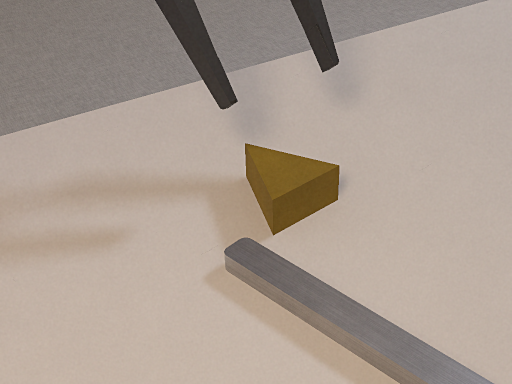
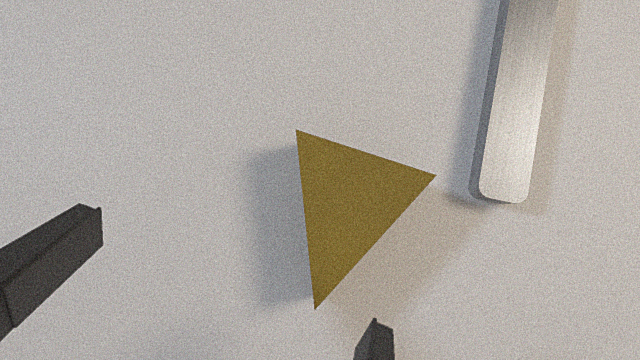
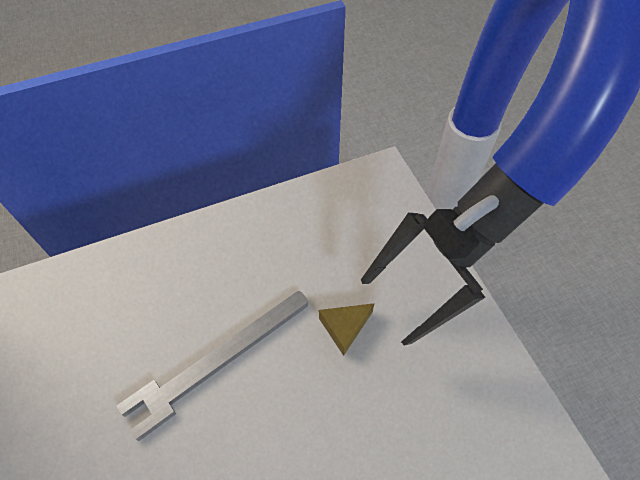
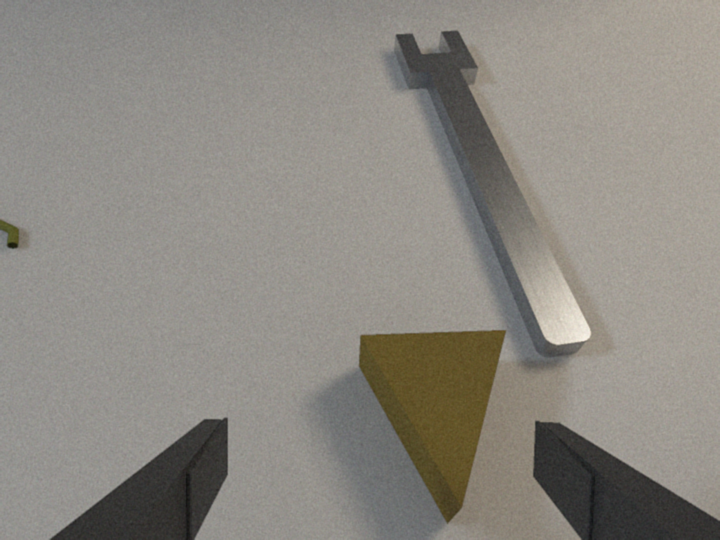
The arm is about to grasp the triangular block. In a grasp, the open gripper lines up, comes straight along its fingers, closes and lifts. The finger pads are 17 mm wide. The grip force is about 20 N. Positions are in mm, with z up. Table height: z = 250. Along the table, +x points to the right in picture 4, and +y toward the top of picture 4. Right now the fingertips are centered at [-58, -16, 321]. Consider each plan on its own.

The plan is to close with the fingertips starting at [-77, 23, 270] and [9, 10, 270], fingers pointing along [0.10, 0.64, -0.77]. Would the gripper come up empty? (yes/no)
no

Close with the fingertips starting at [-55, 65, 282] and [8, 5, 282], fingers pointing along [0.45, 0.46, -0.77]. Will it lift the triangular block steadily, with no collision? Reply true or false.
false

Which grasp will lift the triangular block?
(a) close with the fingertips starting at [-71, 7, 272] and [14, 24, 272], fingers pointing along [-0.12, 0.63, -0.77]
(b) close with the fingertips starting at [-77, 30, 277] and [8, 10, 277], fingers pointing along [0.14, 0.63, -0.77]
(a)
